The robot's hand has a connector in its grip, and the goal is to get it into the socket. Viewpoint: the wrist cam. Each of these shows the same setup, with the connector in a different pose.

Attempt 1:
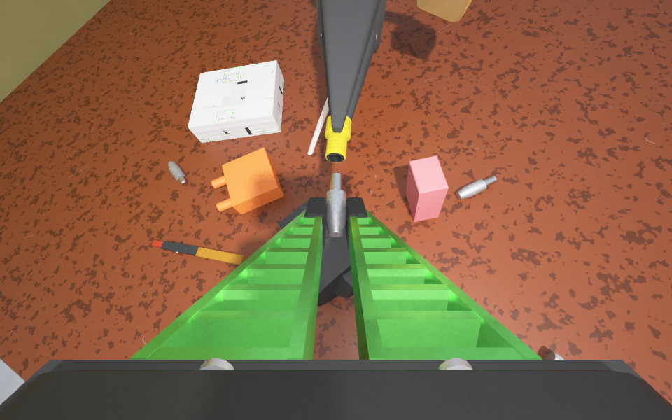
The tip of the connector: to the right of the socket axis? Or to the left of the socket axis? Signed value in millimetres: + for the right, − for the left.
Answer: +1.3
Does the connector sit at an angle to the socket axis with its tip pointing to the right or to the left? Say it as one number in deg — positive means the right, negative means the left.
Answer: -4.0
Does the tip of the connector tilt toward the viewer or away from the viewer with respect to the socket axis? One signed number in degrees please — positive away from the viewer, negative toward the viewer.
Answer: +4.2
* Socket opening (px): [335, 157]
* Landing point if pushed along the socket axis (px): [338, 154]
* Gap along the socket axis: 11.2 mm

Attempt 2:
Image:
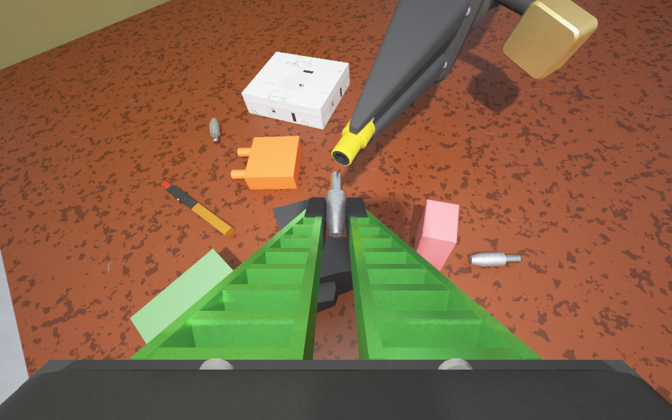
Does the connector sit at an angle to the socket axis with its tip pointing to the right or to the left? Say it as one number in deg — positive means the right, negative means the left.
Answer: -27.8
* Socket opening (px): [340, 158]
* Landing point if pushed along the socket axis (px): [339, 168]
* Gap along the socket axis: 3.7 mm

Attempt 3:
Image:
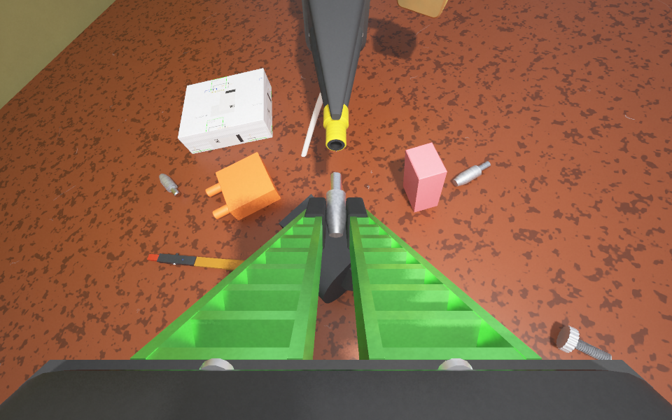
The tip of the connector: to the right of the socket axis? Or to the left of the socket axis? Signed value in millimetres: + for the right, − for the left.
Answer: 0.0
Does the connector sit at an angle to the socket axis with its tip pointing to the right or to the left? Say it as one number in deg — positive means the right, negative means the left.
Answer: 0.0
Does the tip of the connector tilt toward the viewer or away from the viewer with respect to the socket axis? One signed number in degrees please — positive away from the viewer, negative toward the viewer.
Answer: 0.0
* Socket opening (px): [335, 145]
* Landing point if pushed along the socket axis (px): [335, 145]
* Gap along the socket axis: 17.4 mm

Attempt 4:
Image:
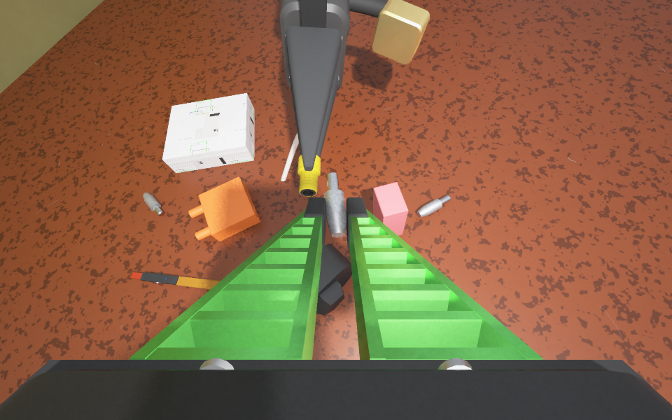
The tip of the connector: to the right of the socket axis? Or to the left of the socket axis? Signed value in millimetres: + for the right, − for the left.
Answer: +12.2
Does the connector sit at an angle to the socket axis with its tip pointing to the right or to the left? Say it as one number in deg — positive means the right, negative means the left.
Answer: -5.5
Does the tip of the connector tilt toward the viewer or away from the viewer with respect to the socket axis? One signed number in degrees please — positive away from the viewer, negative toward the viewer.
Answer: +0.9
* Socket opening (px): [308, 192]
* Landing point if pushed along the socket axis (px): [331, 165]
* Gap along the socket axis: 5.2 mm

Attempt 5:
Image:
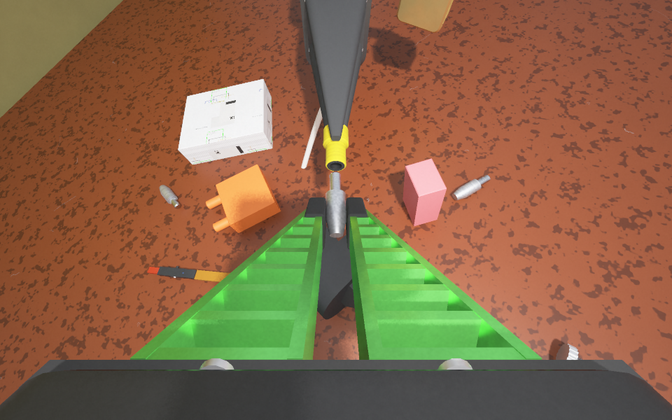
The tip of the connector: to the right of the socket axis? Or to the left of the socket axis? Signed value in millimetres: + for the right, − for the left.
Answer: -0.3
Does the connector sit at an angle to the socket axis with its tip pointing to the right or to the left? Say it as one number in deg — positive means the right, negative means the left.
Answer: -1.1
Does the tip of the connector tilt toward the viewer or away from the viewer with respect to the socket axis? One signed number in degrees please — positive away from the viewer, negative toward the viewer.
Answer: -1.0
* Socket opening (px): [335, 166]
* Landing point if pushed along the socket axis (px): [335, 159]
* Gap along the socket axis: 8.1 mm

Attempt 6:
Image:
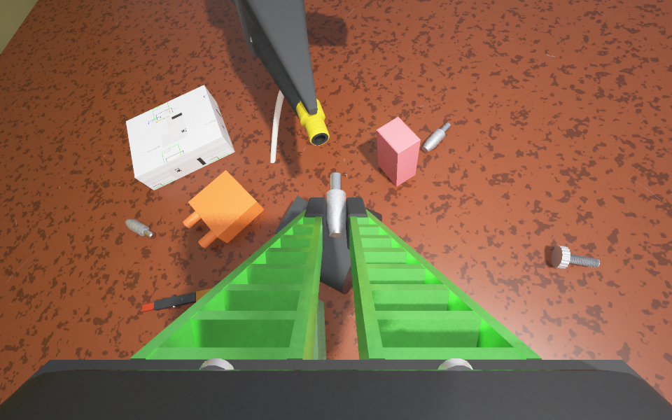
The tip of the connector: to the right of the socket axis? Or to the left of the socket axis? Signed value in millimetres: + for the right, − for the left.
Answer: +1.5
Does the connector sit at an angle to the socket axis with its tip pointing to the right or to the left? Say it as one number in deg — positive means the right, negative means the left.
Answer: +17.1
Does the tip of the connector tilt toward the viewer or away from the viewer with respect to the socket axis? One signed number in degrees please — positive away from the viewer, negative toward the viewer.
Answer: +3.8
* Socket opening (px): [319, 139]
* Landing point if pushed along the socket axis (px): [322, 138]
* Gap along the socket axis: 22.6 mm

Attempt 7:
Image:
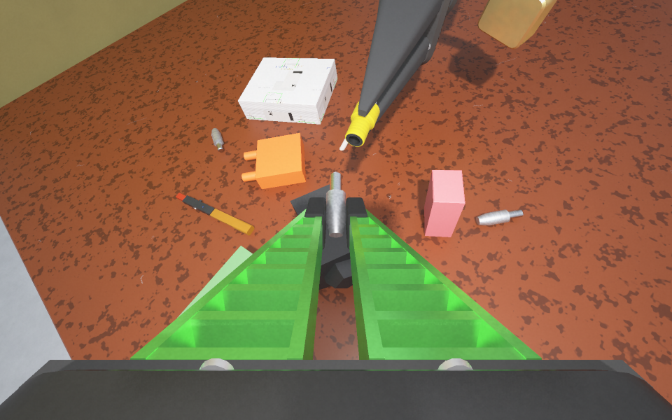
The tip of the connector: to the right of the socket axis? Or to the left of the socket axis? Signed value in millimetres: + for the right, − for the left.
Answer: -1.4
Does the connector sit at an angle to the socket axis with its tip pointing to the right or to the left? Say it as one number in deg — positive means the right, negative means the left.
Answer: -20.4
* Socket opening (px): [354, 140]
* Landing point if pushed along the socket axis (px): [351, 139]
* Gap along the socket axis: 22.8 mm

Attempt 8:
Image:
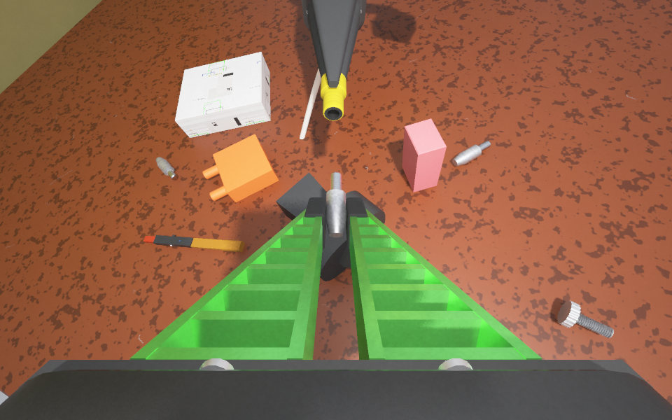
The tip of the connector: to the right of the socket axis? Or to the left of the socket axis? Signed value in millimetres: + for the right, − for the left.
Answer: +1.4
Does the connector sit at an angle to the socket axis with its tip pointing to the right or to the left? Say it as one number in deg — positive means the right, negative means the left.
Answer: 0.0
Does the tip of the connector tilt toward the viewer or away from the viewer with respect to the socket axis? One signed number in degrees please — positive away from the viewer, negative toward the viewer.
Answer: 0.0
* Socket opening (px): [333, 113]
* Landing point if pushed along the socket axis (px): [336, 126]
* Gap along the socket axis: 29.9 mm
